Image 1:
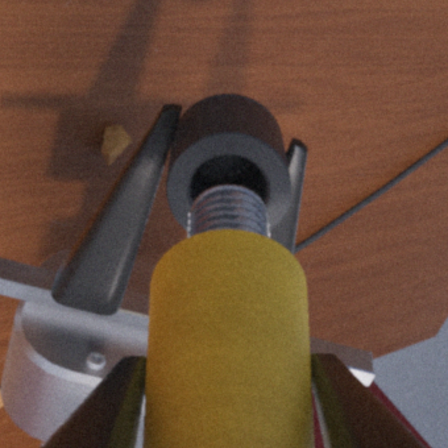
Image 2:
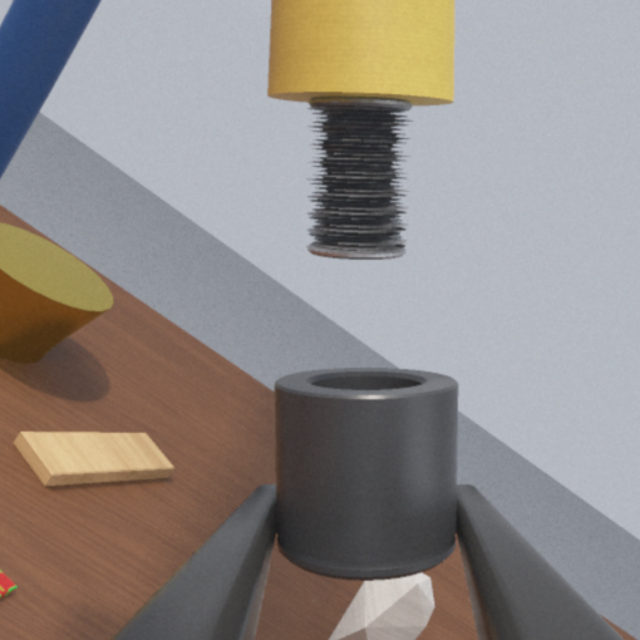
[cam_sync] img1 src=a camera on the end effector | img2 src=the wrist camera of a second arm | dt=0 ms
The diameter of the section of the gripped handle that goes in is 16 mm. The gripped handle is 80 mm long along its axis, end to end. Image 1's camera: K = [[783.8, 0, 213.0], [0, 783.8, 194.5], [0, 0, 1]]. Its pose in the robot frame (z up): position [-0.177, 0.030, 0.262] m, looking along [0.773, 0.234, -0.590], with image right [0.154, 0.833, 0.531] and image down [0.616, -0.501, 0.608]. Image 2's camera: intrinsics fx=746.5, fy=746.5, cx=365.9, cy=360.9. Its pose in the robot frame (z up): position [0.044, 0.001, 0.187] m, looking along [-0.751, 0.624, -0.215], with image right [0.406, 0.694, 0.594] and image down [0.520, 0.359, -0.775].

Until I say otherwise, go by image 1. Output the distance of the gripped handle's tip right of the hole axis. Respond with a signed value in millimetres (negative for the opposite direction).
-0.2
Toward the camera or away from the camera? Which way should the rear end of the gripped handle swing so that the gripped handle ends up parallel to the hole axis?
Toward
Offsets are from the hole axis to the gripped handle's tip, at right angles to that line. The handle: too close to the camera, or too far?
Too close
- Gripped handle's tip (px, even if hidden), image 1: [228, 215]
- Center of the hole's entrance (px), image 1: [228, 191]
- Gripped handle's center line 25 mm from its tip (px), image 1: [228, 300]
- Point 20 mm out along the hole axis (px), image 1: [229, 235]
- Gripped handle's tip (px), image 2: [356, 253]
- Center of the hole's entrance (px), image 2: [366, 379]
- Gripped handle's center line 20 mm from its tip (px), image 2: [360, 118]
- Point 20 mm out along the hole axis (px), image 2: [366, 248]
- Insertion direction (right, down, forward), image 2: [0.00, 0.99, 0.13]
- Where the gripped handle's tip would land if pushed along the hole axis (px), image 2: [356, 376]
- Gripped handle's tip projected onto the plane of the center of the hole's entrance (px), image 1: [227, 174]
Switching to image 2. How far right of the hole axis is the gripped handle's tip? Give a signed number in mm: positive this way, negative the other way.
-1.5
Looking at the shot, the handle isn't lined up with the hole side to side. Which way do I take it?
Right
